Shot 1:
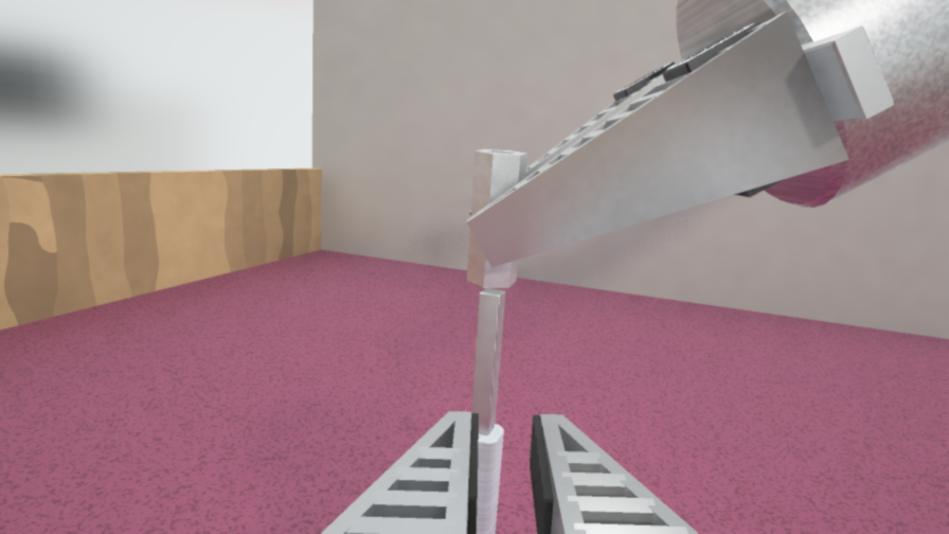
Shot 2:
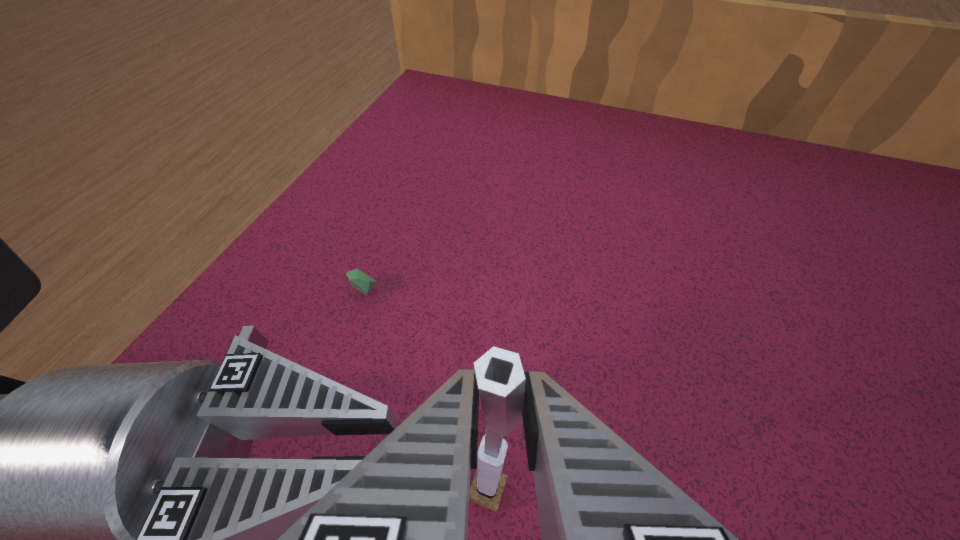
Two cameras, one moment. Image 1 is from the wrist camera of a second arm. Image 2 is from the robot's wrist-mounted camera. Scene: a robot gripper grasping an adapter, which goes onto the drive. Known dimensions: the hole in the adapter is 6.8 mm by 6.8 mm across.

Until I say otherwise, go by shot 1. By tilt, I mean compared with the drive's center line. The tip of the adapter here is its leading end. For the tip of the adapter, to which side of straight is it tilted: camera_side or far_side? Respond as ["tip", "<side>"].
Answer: ["tip", "far_side"]

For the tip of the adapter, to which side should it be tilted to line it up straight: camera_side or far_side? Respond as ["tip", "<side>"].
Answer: ["tip", "camera_side"]

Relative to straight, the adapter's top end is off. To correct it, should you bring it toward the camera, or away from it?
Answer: away

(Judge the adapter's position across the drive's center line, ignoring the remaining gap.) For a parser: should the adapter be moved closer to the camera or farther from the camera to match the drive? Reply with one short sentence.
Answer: It should be moved closer to the camera.

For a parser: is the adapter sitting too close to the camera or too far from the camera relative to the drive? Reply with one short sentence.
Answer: It is too far from the camera.

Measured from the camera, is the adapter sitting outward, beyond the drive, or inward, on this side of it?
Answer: Outward
